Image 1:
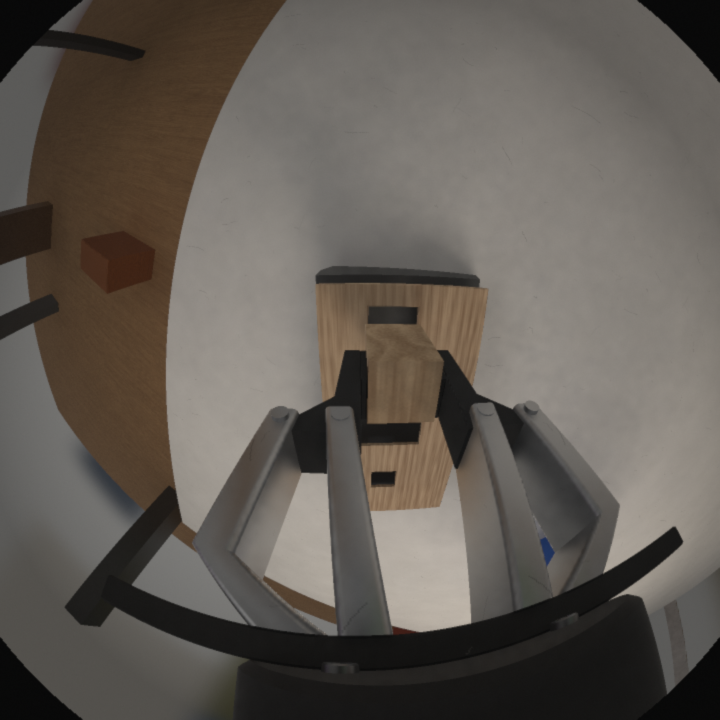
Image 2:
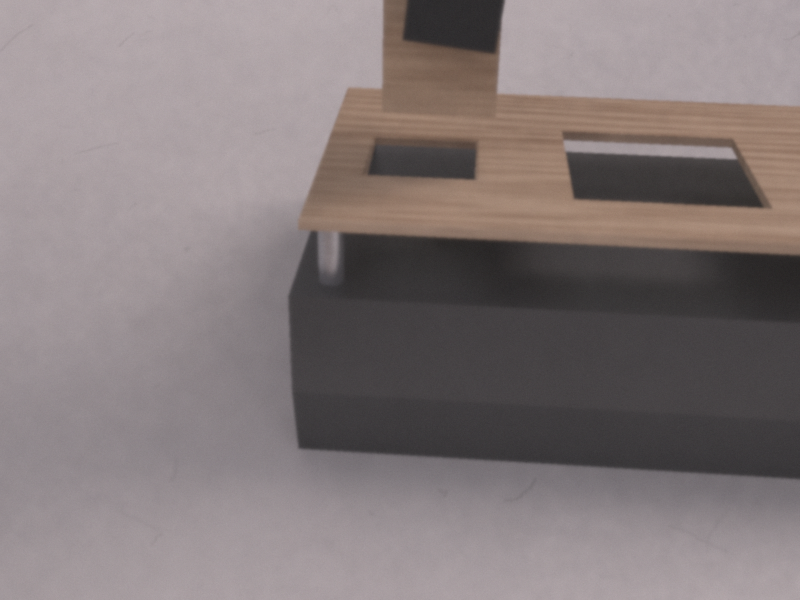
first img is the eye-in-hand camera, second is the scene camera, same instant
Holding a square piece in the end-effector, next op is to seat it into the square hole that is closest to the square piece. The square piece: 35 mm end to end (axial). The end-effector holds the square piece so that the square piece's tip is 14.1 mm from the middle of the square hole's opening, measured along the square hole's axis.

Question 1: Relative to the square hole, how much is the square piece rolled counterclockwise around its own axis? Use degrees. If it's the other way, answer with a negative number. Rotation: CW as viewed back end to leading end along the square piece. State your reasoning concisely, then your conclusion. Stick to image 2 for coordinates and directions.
Across its leading end, its midline runs from (386, 94) to (495, 98)
Matched to the square hole, that would run from (386, 94) to (495, 98)
So it's rolled about 0°
Answer: 0

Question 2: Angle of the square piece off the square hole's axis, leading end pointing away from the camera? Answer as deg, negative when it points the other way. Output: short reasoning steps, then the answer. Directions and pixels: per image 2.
If it were straight, the square piece would be seen about 72° from end-on
It's seen about 72° from end-on
Its back end leans 72 - 72 = 0°
Answer: 0

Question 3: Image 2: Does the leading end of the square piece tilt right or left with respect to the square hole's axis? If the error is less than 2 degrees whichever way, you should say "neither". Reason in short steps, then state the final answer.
Leading end at (440, 96)
10 mm back along its center line: (442, 48)
If it were straight, that would be at (442, 48)
The difference has a component of 0.0 px right
At about 4.93 px/mm, that's 0.0 / 4.93 = 0.0 mm
Its back end leans asin(0.0 / 10) = 0° that way
Answer: neither

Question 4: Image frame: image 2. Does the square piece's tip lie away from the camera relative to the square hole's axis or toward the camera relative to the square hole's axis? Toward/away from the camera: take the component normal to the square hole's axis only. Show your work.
Image 2: leading end at (440, 96), square hole at (423, 156)
Image 1: leading end at (391, 349), square hole at (392, 330)
Let g be the gap along the axis, d the offset away from image 2's camera, and s the offset to the right in image 2
s ≈ 3.3 mm
In image 2 it looks 12.4 mm out along the axis: 0.93 g + 0.37 d = 12.4
In image 1 it looks -3.1 mm across the axis (right is positive): 0.95 d - 0.32 s = -3.1
Solving: g = 14.2 mm, d = -2.2 mm
Answer: Toward

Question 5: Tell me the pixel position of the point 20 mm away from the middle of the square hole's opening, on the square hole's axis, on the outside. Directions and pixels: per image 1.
(398, 347)

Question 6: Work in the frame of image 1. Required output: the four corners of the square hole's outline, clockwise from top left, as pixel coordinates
(368, 306), (418, 307), (415, 353), (367, 353)

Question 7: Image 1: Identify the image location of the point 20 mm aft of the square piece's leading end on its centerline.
(398, 371)

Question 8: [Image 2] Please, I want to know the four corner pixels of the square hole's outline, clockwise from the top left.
(375, 135), (476, 139), (475, 179), (365, 174)

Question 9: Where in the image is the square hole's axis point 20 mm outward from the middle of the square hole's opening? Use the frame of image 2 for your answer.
(426, 65)

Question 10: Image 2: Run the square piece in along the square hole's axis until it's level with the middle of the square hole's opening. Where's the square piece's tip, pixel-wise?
(438, 160)

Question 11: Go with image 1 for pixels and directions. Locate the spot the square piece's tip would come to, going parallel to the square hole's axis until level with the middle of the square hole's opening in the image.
(388, 337)
